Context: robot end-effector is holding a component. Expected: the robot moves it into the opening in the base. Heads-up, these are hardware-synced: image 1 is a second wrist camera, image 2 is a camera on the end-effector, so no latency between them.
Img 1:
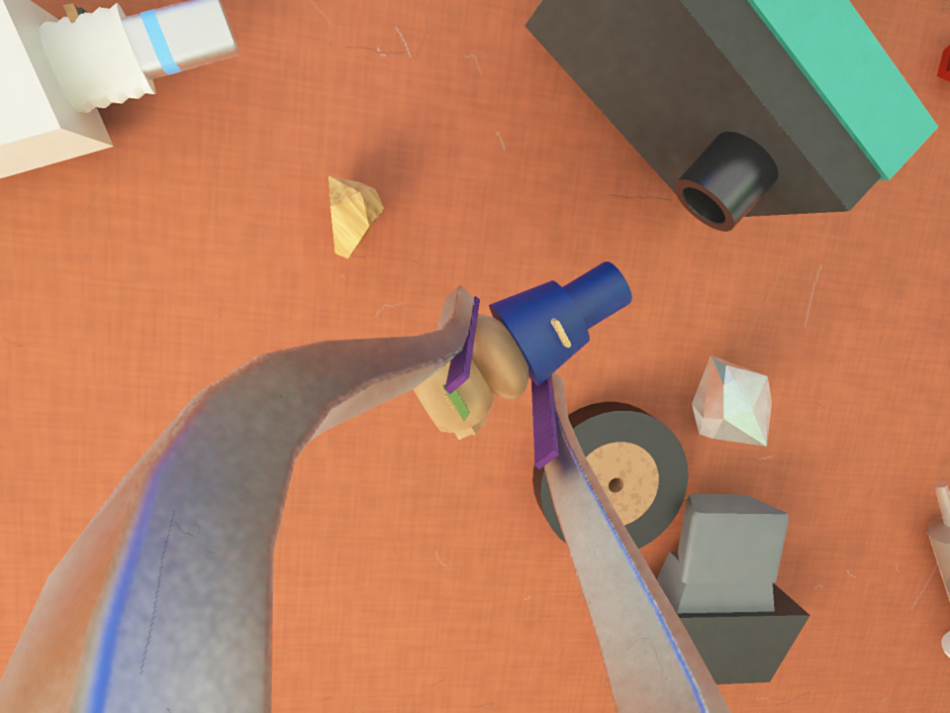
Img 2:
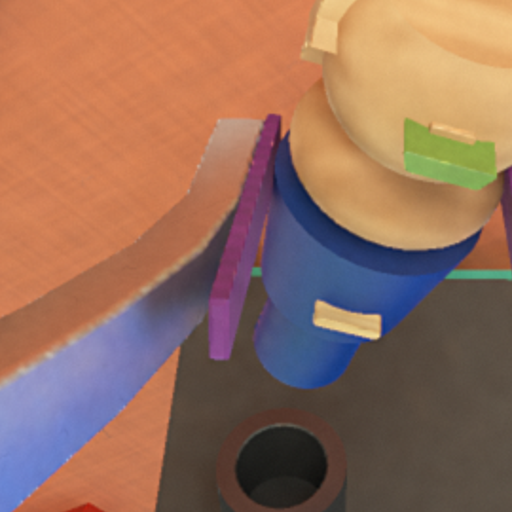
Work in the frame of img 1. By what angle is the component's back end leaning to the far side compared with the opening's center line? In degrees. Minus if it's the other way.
-7
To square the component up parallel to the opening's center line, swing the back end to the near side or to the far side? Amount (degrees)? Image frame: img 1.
Far side, 7°
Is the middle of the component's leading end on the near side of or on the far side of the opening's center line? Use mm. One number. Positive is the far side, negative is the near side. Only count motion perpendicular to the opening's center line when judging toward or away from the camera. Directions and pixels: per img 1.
-1.2
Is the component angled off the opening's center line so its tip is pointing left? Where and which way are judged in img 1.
No
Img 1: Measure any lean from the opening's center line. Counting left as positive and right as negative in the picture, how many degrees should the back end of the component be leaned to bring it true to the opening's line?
-16°
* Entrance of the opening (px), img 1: (703, 206)
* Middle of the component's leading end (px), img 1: (618, 281)
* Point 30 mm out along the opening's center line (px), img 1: (610, 308)
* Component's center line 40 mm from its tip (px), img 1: (461, 377)
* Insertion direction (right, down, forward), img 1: [0.67, -0.74, -0.04]
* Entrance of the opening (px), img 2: (281, 464)
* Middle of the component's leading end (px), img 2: (300, 346)
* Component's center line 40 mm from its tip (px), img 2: (432, 86)
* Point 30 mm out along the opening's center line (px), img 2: (272, 315)
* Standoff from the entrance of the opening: 24.8 mm
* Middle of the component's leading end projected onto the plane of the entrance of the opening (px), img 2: (304, 466)
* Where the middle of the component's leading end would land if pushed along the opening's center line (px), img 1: (695, 196)
